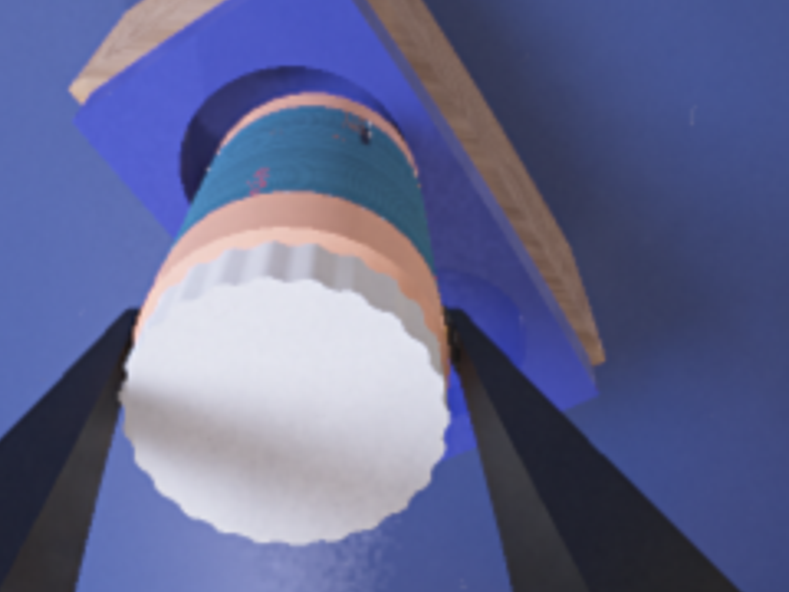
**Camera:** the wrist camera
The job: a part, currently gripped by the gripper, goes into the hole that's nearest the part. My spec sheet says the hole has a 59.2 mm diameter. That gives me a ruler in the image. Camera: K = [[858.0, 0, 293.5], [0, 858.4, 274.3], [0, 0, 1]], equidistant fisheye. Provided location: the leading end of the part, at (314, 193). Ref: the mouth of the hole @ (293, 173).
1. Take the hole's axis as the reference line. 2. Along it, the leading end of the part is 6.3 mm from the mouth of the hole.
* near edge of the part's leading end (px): (326, 100)
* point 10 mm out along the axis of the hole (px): (290, 193)
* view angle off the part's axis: 21.0°
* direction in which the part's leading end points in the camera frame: [0.07, -0.44, 0.89]
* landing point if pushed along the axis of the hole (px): (315, 180)
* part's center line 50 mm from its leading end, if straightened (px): (301, 319)
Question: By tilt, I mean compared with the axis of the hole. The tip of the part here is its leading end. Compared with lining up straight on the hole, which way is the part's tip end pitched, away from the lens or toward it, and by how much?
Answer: Away from the lens, 9.6°
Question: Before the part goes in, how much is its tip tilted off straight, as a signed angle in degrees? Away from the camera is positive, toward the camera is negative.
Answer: +9.6°
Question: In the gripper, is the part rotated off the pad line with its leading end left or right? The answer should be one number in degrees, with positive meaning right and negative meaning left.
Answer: 4.1
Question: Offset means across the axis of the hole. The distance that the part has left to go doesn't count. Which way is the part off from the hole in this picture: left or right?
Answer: right
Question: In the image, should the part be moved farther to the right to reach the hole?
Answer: No
